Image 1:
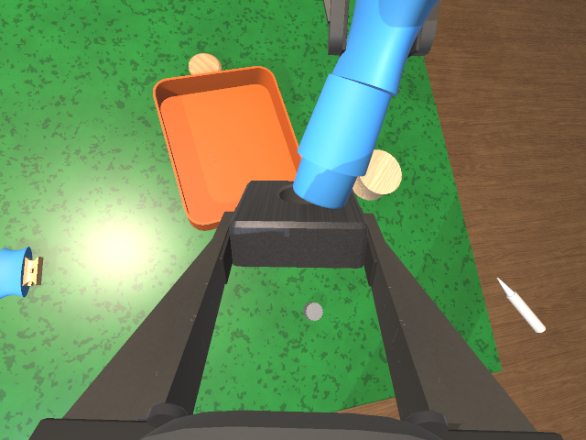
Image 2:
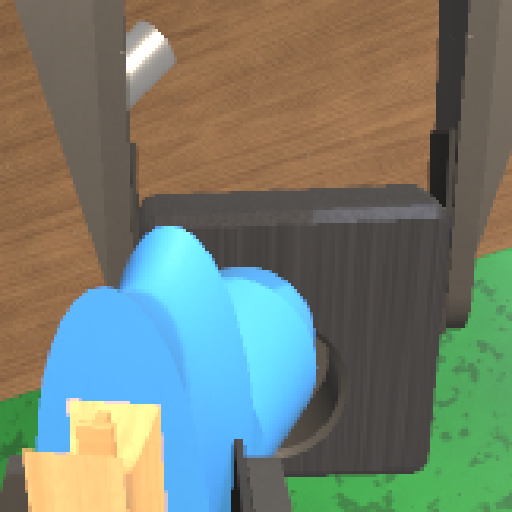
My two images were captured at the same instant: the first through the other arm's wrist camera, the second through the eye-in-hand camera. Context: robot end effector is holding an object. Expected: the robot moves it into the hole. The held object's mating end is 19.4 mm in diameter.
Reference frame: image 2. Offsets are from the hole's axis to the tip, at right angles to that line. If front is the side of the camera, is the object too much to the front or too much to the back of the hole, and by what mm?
Too much to the front, 11.3 mm.
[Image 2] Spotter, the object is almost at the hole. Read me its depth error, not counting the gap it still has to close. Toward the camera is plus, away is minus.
+11.3 mm
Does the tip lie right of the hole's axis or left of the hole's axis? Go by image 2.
left
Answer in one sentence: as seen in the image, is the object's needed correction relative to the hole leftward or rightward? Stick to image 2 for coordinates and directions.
Its needed correction is rightward.
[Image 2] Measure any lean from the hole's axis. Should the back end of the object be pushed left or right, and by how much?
Right, 17°
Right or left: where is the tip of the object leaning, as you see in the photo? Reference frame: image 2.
right
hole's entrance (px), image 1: (305, 192)
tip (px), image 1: (318, 196)
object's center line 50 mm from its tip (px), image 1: (378, 36)
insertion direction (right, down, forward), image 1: [0.00, 0.90, 0.44]
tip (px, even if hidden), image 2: (247, 331)
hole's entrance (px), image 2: (274, 392)
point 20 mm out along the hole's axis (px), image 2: (291, 447)
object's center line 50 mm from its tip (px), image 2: (146, 494)
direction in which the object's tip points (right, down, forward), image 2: [0.31, -0.47, 0.83]
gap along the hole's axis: 2.9 mm
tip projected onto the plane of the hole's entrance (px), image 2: (245, 325)
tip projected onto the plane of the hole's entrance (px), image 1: (318, 203)
